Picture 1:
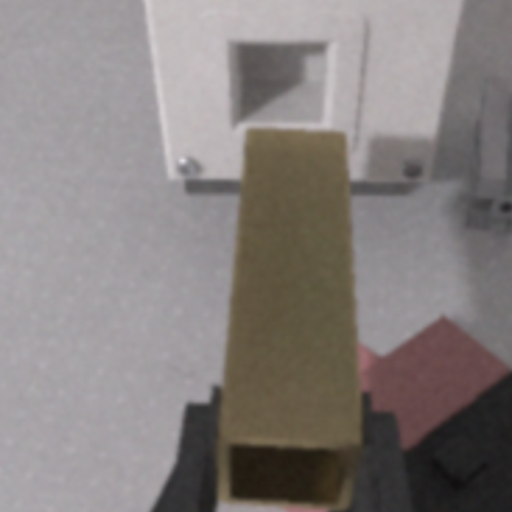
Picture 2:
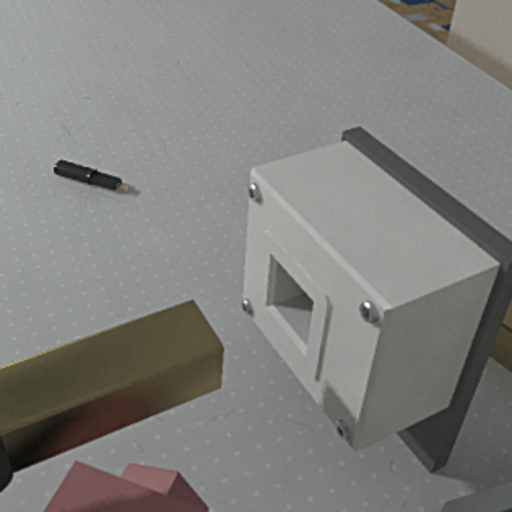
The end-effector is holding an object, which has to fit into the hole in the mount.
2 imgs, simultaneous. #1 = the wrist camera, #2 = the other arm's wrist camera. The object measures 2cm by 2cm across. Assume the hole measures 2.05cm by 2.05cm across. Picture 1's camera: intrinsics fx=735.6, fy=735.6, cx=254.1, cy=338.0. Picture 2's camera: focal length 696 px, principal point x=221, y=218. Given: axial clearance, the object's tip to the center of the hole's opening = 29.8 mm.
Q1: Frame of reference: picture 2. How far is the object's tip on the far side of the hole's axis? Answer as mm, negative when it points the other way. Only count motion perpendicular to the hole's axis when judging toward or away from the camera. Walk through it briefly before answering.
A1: Picture 2: tip at x=206, y=343, hole at x=287, y=304
Picture 1: tip at x=293, y=170, hole at x=281, y=89
Let g be the gap along the axis, d the offset away from picture 2's camera, and s the offset downward in picture 2
s ≈ 2.2 mm
In picture 2 it looks 26.0 mm out along the axis: 0.9 g + 0.43 d = 26.0
In picture 1 it looks 3.0 mm across the axis (right is positive): -0.61 d + 0.79 s = 3.0
Solving: g = 29.9 mm, d = -2.1 mm
=> -2.1
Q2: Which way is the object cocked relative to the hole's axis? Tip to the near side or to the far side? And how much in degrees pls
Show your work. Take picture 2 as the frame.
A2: If it were straight, the object would be seen about 72° from end-on
It's seen about 72° from end-on
Its rear end leans 72 - 72 = 0°
=> 0°
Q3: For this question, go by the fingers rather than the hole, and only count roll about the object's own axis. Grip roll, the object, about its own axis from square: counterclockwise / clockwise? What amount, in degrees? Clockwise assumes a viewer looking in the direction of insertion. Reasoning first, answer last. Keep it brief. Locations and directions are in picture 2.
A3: Across its tip, its midline runs from x=191, y=320 to x=222, y=369
Square in the fingers, that would run from x=191, y=320 to x=222, y=369
So it's rolled about 0°
=> 0°
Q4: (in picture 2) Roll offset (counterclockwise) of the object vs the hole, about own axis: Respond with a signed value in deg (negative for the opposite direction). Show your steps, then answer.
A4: Across its tip, its midline runs from x=191, y=320 to x=222, y=369
Matched to the hole, that would run from x=191, y=321 to x=222, y=368
So it's rolled about 2° clockwise
=> -2
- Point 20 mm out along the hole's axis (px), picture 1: x=279, y=142
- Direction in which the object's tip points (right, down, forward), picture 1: [0.05, -0.78, 0.63]
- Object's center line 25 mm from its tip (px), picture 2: x=125, y=374
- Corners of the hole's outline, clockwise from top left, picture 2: x=272, y=260, x=309, y=302, x=303, y=349, x=268, y=306
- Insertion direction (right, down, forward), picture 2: [0.88, -0.28, 0.38]
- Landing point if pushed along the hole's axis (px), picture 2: x=293, y=310
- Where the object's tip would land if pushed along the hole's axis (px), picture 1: x=294, y=88
